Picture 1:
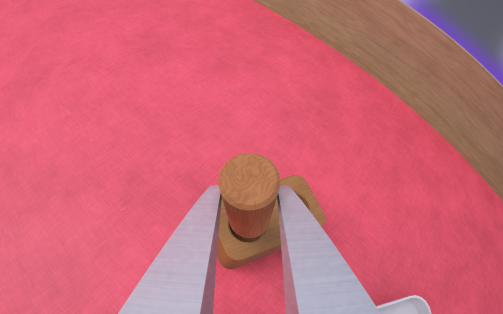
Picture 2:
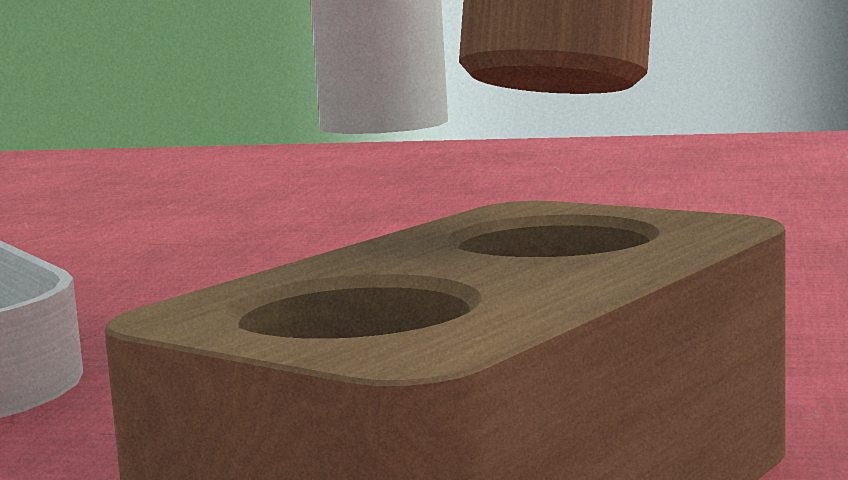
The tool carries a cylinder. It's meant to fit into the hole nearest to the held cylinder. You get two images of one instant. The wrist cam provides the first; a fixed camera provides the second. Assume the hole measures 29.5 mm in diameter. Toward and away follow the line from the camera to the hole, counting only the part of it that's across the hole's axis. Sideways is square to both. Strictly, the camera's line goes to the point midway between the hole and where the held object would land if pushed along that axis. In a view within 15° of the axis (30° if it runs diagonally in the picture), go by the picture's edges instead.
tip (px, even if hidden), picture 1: x=249, y=219
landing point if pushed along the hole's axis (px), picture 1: x=242, y=229
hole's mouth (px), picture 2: x=552, y=234
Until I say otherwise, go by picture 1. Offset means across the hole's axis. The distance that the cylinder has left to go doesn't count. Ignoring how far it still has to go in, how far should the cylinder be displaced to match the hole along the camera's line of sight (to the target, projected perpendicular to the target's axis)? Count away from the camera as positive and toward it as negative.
+5.8 mm
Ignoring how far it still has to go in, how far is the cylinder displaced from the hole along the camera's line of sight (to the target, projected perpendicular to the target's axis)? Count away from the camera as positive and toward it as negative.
-5.8 mm
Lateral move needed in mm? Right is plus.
1.0 mm
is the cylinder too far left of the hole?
yes
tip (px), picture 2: x=551, y=80
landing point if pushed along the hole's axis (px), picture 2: x=556, y=226
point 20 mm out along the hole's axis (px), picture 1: x=253, y=215
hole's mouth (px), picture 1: x=247, y=224
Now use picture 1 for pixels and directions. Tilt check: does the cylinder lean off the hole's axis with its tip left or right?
right
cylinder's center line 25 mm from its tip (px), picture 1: x=249, y=209
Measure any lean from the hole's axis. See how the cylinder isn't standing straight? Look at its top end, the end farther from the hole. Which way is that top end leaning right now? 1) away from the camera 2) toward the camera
2
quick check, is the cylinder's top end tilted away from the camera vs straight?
no
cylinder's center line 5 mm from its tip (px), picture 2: x=553, y=48
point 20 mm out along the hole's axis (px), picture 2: x=548, y=104
